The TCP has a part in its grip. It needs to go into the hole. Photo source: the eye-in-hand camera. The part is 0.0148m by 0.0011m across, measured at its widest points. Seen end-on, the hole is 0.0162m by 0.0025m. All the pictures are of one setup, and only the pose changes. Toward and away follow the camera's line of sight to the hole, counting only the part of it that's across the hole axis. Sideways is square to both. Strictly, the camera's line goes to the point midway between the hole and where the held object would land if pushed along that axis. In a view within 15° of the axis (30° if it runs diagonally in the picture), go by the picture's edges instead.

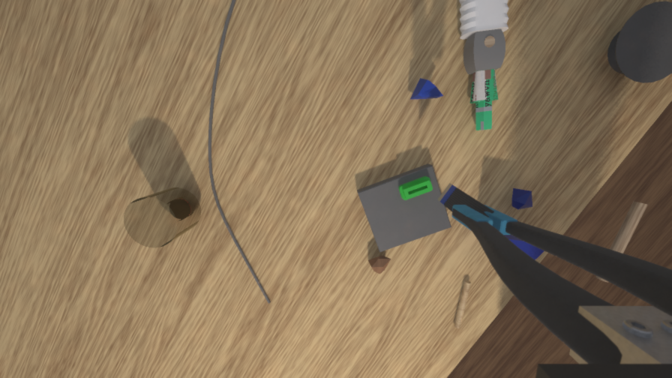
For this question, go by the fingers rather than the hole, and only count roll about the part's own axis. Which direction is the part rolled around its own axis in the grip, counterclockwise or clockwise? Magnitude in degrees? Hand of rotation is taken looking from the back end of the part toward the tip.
Clockwise, 30.3 degrees
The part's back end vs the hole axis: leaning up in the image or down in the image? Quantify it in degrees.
Down, 4.2 degrees
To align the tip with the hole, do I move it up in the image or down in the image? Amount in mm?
Down, 9.1 mm
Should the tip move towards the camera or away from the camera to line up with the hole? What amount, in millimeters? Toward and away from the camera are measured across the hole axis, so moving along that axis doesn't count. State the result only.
Towards, 7.8 mm
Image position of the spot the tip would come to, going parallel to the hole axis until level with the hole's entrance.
(432, 185)
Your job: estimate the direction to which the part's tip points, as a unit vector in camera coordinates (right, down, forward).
[-0.05, -0.31, 0.95]

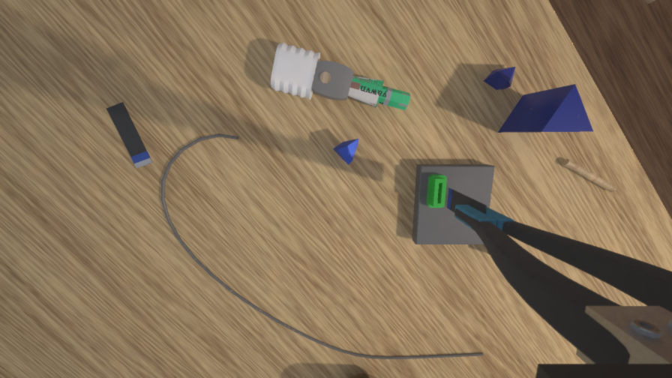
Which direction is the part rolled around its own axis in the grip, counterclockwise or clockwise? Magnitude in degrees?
0.0 degrees
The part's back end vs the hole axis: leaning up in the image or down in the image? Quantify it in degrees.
0.0 degrees
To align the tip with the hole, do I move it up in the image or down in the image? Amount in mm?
0.0 mm
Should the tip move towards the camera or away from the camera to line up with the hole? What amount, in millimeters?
0.0 mm
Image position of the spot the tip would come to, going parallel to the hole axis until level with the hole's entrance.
(439, 193)
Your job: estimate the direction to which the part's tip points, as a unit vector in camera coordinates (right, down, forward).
[0.00, -0.20, 0.98]

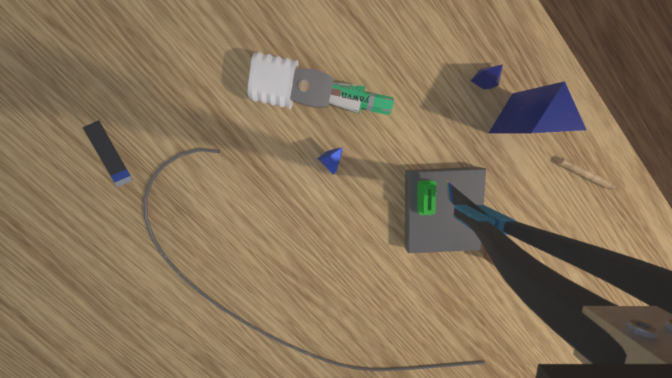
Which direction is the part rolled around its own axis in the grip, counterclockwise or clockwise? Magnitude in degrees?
Counterclockwise, 14.8 degrees
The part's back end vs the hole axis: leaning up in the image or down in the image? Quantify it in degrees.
Down, 7.7 degrees
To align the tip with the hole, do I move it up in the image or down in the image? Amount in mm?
Down, 12.8 mm
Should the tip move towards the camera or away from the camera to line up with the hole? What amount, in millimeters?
Towards, 5.7 mm
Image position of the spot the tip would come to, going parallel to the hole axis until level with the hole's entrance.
(445, 189)
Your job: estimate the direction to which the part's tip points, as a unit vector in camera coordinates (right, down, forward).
[0.01, -0.35, 0.94]

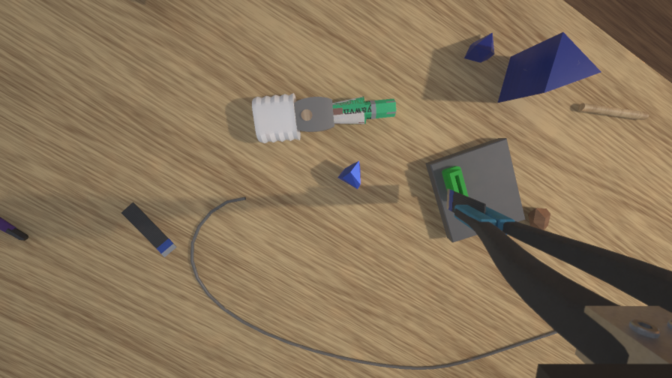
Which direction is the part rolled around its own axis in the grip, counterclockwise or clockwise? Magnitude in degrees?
Counterclockwise, 1.0 degrees
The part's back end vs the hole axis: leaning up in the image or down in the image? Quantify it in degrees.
Up, 1.1 degrees
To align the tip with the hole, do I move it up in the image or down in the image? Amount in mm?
Up, 12.0 mm
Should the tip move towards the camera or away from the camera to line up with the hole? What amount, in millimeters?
Away, 4.0 mm
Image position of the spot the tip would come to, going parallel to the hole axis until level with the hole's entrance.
(446, 197)
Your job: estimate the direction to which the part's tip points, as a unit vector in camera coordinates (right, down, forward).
[0.03, -0.16, 0.99]

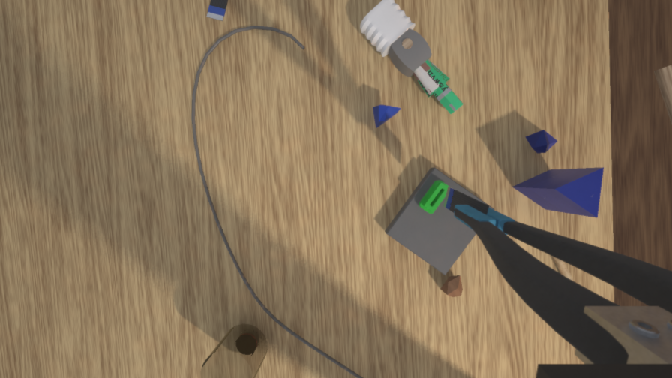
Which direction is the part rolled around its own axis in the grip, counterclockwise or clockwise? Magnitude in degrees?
Clockwise, 8.3 degrees
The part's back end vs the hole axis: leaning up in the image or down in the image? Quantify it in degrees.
Down, 8.6 degrees
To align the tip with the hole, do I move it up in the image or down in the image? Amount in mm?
Down, 2.0 mm
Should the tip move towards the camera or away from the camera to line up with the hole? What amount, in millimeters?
Towards, 2.1 mm
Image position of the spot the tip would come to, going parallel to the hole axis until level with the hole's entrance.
(440, 195)
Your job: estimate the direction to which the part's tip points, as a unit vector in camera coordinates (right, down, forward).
[0.00, -0.20, 0.98]

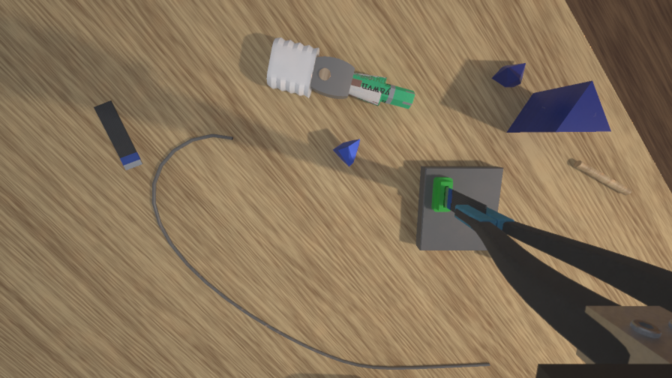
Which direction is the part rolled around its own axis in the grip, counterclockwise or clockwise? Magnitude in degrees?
0.0 degrees
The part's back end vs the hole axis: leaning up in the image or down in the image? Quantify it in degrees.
Up, 0.1 degrees
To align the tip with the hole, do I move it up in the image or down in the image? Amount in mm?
0.0 mm
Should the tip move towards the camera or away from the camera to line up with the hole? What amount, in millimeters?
0.0 mm
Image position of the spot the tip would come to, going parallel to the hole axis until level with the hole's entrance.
(445, 196)
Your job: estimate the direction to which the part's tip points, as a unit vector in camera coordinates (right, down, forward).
[0.00, -0.20, 0.98]

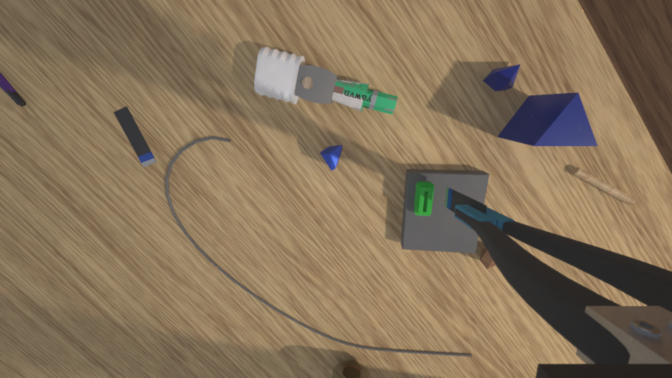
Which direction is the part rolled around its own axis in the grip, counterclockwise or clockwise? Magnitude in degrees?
0.0 degrees
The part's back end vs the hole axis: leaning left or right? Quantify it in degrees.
Right, 6.9 degrees
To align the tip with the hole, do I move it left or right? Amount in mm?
Left, 13.7 mm
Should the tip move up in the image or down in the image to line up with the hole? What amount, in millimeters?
Down, 5.5 mm
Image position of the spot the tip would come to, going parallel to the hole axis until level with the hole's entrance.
(445, 195)
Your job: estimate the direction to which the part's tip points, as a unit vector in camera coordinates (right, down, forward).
[0.00, -0.20, 0.98]

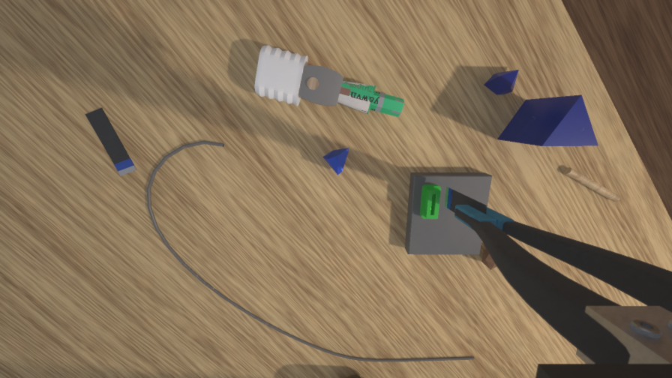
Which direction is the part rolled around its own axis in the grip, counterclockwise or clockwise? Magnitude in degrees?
0.0 degrees
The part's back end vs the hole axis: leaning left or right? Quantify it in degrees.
Right, 0.6 degrees
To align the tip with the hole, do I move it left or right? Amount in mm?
Left, 8.1 mm
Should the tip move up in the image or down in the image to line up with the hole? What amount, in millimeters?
Down, 6.9 mm
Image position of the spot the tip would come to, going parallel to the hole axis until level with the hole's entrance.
(445, 196)
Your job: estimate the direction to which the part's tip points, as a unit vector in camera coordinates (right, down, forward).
[0.00, -0.20, 0.98]
